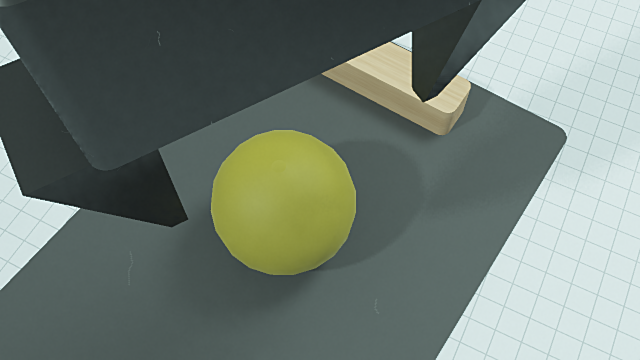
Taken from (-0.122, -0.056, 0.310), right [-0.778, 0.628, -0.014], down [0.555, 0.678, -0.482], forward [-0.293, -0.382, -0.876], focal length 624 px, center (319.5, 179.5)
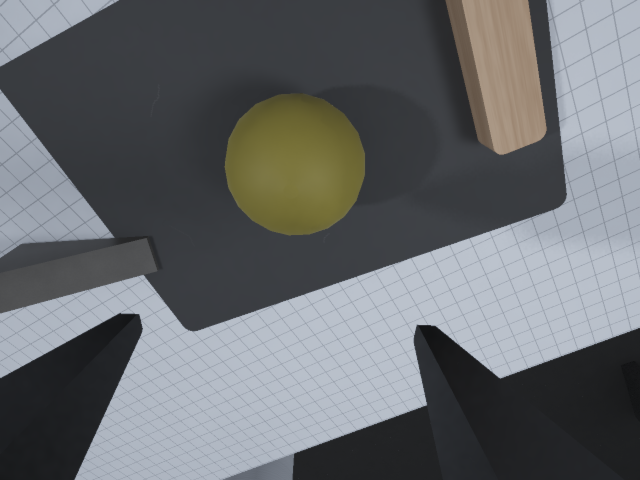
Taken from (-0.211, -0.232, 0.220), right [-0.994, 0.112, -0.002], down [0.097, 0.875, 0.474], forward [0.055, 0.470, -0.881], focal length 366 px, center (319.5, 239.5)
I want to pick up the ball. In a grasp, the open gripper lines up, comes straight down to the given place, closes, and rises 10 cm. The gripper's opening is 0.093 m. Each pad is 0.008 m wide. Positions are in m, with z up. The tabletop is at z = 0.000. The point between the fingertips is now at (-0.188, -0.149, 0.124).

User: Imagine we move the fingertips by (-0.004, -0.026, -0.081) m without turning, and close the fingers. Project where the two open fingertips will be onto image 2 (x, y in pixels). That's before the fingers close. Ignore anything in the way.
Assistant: (200, 172) and (386, 181)

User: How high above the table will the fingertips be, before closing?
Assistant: 0.044 m

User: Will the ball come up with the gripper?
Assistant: Yes

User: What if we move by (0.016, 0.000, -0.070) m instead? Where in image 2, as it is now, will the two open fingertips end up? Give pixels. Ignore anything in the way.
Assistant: (169, 232) and (352, 240)

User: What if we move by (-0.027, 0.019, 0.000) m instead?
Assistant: (233, 355) and (490, 364)

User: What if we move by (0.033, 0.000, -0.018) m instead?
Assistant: (77, 297) and (318, 307)

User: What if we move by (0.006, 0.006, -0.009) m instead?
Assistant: (141, 318) and (393, 327)

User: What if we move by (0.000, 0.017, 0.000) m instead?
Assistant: (157, 358) and (414, 367)
